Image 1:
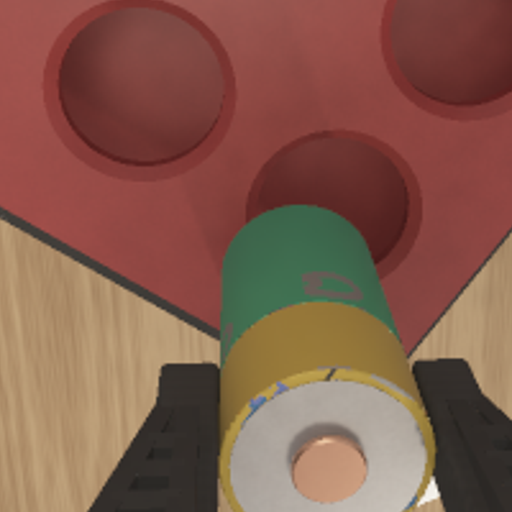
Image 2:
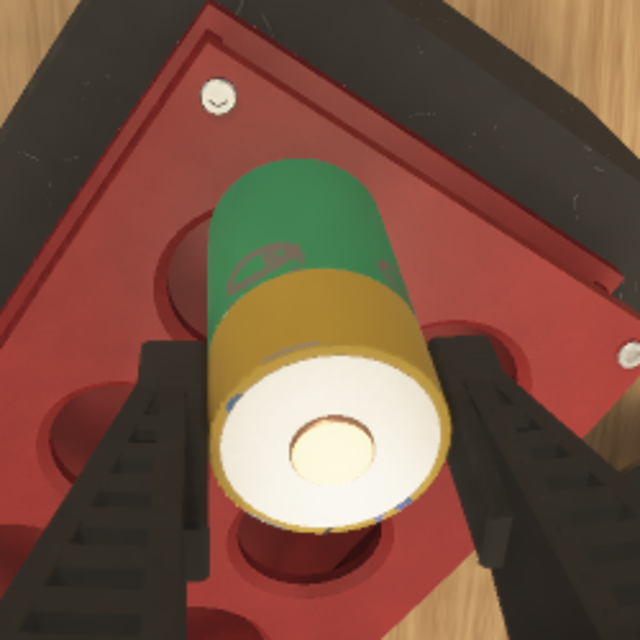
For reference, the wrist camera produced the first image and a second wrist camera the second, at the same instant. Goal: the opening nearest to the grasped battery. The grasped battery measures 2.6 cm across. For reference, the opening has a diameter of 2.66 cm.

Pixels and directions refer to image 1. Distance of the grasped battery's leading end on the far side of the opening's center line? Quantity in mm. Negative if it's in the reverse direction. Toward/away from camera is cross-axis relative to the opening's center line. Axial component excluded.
8.4
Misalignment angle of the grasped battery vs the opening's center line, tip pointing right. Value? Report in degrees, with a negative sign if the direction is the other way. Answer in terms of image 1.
0
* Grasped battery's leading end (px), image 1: [297, 274]
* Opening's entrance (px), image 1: [334, 214]
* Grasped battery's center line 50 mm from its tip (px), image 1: [328, 465]
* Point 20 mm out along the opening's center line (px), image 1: [349, 267]
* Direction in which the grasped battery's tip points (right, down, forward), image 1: [-0.08, -0.32, 0.94]
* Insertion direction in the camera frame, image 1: [-0.08, -0.32, 0.94]
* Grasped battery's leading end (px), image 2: [295, 238]
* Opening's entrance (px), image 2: [252, 291]
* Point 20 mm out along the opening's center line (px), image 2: [257, 362]
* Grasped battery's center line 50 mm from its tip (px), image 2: [331, 447]
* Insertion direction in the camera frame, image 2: [-0.08, -0.32, 0.94]
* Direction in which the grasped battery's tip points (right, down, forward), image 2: [-0.08, -0.32, 0.94]
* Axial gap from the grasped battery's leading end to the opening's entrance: 2.0 mm
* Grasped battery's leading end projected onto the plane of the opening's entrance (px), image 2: [294, 232]
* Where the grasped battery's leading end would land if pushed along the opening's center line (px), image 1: [296, 268]
